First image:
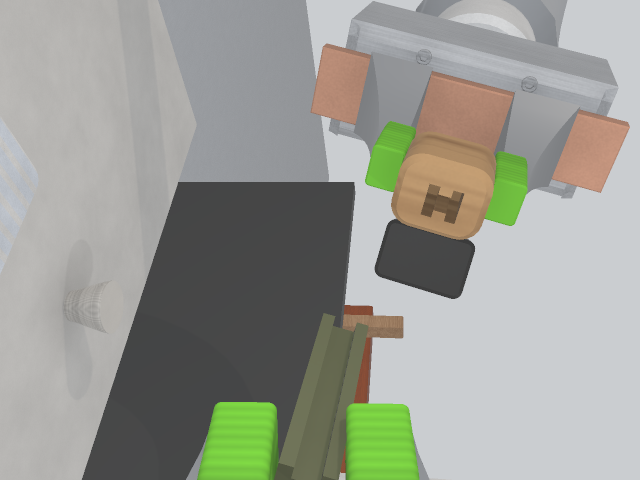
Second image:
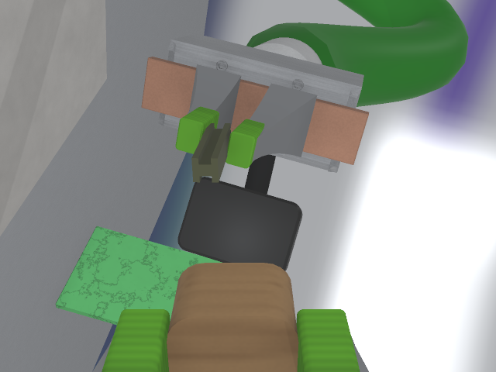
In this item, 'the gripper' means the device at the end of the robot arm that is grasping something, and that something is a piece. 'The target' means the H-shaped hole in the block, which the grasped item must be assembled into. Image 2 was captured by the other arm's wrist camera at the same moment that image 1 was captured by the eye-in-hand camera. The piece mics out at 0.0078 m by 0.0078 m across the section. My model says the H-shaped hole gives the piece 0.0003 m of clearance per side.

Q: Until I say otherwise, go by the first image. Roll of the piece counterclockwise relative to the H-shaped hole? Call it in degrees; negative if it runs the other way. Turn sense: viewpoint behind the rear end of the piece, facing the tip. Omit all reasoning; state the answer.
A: -1

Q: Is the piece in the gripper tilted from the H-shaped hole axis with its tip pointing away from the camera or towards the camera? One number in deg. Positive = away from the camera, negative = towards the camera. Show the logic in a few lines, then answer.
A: If it were straight, the piece would be seen about 38° from end-on
It's seen about 37° from end-on
Its rear end leans 38 - 37 = 1° towards the camera, so its tip points away from the camera
=> 1

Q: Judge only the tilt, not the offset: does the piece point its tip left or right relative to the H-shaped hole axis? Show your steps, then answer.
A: Tip at (340, 337)
30 mm back along its center line: (307, 471)
If it were straight, that would be at (288, 468)
The difference has a component of 19.0 px right
At about 7.58 px/mm, that's 19.0 / 7.58 = 2.5 mm
Its rear end leans asin(2.5 / 30) = 5° that way, so its tip points left
=> left

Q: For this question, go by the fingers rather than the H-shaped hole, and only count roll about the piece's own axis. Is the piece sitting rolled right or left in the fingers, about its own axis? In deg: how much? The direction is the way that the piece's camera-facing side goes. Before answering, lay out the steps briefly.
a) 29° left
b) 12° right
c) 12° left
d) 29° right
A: Across its tip, its midline runs from (318, 331) to (363, 343)
Square in the fingers, that would run from (318, 335) to (363, 339)
So it's rolled about 12° right
=> b
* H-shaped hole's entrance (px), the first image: (442, 204)
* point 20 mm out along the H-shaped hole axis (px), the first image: (432, 243)
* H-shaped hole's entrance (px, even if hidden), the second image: (238, 295)
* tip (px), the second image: (205, 170)
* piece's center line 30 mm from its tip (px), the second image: (218, 137)
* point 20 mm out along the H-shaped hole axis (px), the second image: (239, 243)
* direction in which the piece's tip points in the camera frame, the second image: [-0.08, 0.42, -0.91]
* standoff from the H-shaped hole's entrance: 57.7 mm
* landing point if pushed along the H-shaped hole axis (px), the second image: (184, 287)
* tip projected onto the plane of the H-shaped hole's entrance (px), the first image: (396, 198)
